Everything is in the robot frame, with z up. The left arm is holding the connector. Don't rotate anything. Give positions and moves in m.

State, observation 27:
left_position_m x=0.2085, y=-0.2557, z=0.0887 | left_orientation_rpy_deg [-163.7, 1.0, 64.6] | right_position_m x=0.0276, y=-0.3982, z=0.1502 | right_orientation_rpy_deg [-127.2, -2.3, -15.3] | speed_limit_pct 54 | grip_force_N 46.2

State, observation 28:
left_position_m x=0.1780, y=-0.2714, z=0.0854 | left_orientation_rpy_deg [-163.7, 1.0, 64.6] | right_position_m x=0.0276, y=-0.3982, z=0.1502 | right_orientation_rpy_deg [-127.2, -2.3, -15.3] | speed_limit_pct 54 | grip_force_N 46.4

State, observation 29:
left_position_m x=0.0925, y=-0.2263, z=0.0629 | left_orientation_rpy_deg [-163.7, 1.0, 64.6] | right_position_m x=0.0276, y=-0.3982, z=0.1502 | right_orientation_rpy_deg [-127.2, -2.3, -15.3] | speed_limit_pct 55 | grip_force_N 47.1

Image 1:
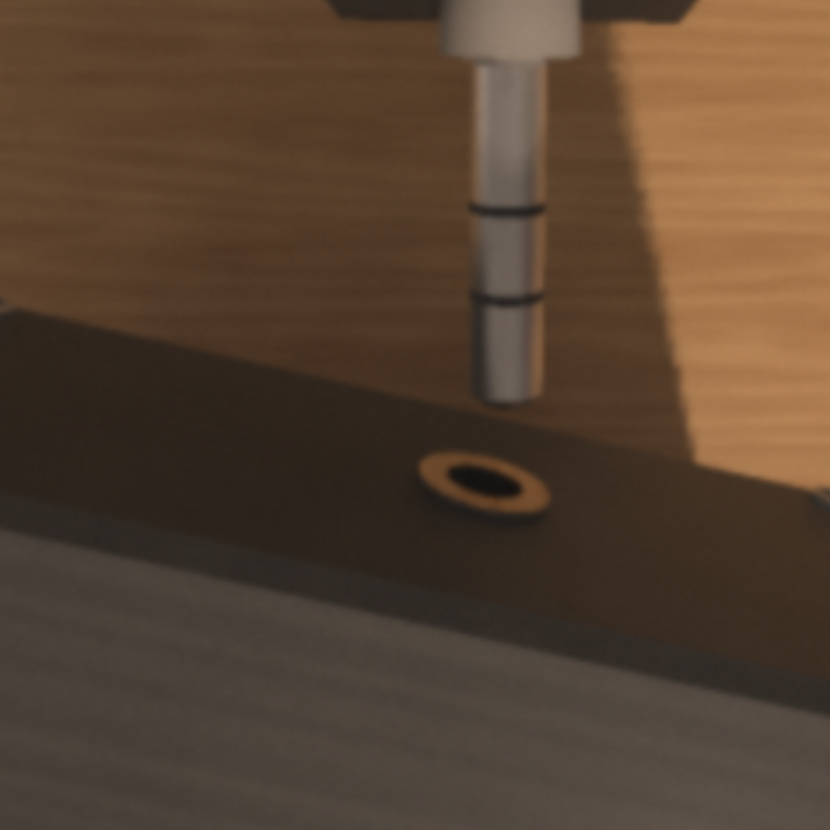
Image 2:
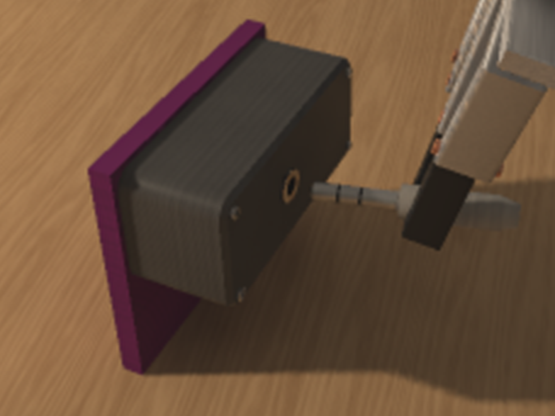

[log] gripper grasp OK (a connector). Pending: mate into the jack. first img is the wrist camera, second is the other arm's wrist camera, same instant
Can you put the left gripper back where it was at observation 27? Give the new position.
x=0.2085, y=-0.2557, z=0.0887
